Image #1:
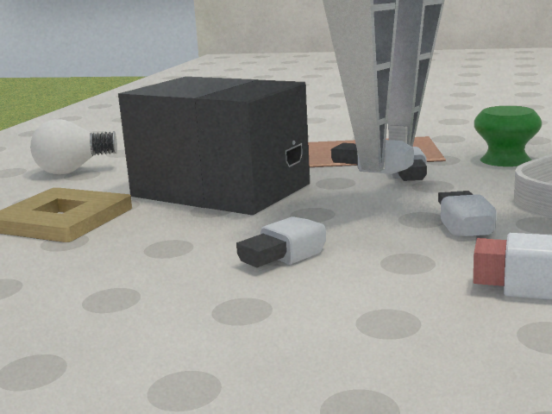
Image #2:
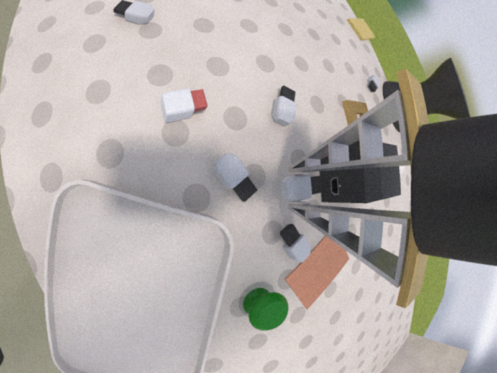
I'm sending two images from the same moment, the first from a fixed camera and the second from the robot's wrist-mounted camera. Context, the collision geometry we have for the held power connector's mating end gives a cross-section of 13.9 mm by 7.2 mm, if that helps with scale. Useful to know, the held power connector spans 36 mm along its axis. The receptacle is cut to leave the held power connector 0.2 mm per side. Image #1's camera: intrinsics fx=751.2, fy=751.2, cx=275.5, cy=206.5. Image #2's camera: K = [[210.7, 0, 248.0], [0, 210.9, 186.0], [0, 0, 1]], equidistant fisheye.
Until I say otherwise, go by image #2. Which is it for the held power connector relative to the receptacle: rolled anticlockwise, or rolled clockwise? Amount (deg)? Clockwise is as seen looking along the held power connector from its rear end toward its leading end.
2° clockwise
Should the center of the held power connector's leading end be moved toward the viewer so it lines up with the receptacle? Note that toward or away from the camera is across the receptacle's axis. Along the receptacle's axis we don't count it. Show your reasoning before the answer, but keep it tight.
Image #2: leading end at (318, 184), receptacle at (334, 186)
Image #1: leading end at (336, 153), receptacle at (294, 155)
Let g be the gap along the axis, d the offset away from image #2's camera, and s the offset downward in image #2
s ≈ -3.1 mm
In image #2 it looks 13.3 mm out along the axis: 0.65 g + 0.76 d + 0.01 s = 13.3
In image #1 it looks -3.3 mm across the axis (down is positive): 0.95 d - 0.32 s = -3.3
Solving: g = 25.8 mm, d = -4.5 mm
Answer: no
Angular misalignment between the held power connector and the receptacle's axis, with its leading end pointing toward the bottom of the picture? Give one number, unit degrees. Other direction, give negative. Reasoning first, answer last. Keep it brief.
Leading end at (318, 184)
30 mm back along its center line: (290, 189)
If it were straight, that would be at (290, 186)
The difference has a component of 2.9 px toward the bottom of the picture
At about 1.35 px/mm, that's 2.9 / 1.35 = 2.1 mm
Its rear end leans asin(2.1 / 30) = 4° that way, so its leading end points toward the top of the picture
Answer: -4
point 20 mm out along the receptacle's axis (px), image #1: (329, 159)
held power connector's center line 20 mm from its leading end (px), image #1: (376, 155)
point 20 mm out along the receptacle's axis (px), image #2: (319, 187)
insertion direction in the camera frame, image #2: [0.90, -0.06, 0.44]
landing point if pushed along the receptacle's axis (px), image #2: (337, 182)
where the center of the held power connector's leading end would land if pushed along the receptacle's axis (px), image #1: (290, 148)
